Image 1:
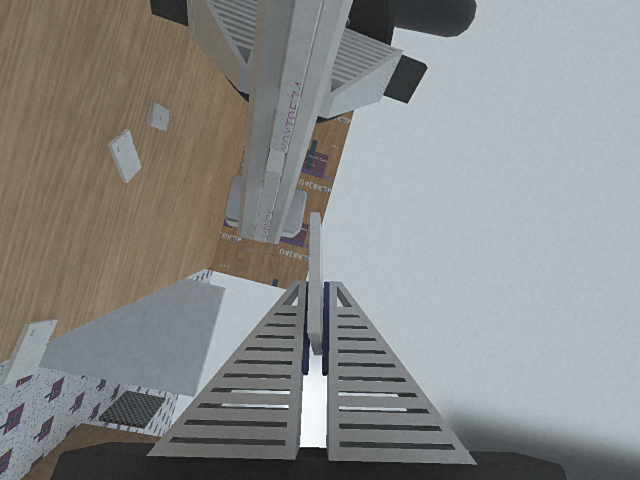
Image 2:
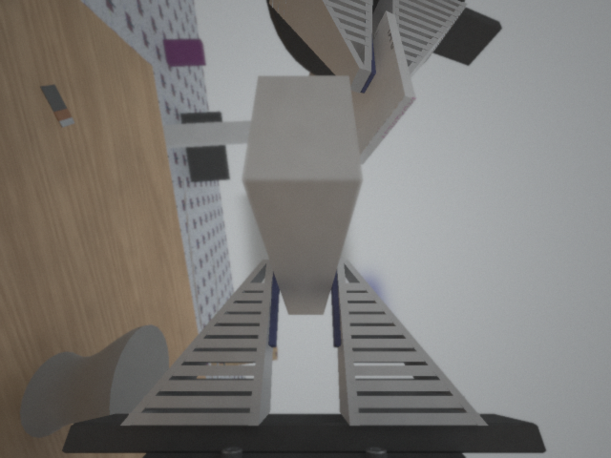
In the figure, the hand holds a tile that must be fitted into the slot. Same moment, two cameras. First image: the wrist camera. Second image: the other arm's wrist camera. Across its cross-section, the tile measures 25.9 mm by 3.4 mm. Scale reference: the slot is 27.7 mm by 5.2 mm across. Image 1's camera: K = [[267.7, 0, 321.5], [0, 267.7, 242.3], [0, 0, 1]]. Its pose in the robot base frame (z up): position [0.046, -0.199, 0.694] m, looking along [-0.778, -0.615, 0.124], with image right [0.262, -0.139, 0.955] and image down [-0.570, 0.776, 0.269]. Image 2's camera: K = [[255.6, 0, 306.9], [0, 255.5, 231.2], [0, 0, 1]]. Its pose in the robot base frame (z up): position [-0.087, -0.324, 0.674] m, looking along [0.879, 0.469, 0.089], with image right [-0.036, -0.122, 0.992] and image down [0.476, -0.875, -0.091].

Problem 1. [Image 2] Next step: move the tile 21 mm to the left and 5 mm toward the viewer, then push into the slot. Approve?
Not yet. Turn the tile 20° clockwise, as seen from its tail end. Then make that move, and slide it straight in.

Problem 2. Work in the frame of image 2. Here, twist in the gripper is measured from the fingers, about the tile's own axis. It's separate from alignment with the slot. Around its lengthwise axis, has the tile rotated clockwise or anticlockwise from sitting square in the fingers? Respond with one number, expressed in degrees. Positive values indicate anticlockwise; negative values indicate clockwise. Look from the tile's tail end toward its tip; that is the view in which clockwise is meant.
4

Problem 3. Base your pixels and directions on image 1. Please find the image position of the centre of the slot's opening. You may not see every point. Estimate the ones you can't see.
[264, 214]

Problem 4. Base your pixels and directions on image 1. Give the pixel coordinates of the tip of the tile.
[317, 233]

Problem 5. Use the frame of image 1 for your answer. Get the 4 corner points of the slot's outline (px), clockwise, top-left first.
[262, 187], [277, 191], [266, 236], [254, 234]

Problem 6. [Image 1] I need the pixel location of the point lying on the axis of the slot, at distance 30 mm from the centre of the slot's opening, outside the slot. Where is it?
[251, 282]

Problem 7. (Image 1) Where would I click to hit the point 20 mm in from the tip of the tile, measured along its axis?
[316, 278]

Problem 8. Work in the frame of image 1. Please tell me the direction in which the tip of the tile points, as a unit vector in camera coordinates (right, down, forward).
[0.00, -0.82, 0.58]

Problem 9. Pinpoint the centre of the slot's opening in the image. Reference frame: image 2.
[306, 144]

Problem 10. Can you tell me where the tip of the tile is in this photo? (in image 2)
[380, 135]

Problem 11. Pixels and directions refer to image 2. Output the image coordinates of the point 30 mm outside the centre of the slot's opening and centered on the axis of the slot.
[306, 80]

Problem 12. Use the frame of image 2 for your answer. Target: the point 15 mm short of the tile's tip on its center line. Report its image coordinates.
[375, 102]

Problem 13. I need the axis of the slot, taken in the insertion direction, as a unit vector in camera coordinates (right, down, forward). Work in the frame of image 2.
[0.00, 0.88, -0.48]

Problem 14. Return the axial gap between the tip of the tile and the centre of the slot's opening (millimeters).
4

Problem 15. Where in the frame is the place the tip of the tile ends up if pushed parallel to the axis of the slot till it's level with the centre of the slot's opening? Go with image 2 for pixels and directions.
[382, 146]

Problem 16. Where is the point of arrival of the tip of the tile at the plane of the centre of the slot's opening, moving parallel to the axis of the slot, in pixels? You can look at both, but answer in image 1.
[317, 224]

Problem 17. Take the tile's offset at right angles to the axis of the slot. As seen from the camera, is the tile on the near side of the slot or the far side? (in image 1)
far

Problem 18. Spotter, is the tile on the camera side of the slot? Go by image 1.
No
